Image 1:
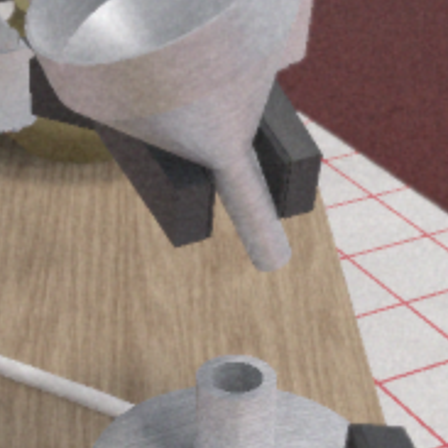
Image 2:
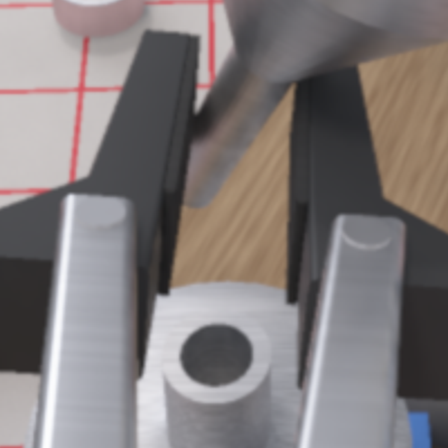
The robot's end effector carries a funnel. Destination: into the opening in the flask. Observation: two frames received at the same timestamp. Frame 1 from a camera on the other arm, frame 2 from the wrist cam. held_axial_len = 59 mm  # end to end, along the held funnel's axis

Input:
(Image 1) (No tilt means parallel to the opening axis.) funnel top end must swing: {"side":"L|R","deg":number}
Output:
{"side":"R","deg":20}
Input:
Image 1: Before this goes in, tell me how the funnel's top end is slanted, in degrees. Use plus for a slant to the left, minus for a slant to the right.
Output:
+20°
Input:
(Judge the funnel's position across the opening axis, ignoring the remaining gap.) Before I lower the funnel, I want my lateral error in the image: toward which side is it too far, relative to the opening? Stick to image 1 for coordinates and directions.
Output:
The right.
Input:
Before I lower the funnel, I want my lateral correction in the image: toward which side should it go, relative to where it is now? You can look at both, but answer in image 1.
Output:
The left.
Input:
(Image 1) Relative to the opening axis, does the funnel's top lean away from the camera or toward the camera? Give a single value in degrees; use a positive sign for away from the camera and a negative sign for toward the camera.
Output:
-13
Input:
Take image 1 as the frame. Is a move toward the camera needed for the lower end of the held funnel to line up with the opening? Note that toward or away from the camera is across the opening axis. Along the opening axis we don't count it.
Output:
no
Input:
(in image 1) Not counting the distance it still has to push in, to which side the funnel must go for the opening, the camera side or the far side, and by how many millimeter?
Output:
To the far side, 4 mm.
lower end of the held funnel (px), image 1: (272, 257)
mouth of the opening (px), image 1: (236, 377)
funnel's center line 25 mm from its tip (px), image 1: (224, 149)
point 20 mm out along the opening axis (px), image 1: (239, 285)
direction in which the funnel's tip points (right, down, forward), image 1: [0.37, 0.67, 0.64]
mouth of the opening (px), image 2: (216, 354)
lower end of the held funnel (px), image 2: (189, 186)
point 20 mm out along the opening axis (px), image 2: (213, 263)
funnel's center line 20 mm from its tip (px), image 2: (252, 81)
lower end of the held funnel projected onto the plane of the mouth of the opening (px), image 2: (195, 318)
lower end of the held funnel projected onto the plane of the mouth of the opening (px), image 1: (266, 389)
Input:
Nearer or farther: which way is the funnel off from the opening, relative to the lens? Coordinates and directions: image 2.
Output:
Farther
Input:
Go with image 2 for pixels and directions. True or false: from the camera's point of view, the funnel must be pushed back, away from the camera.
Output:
False
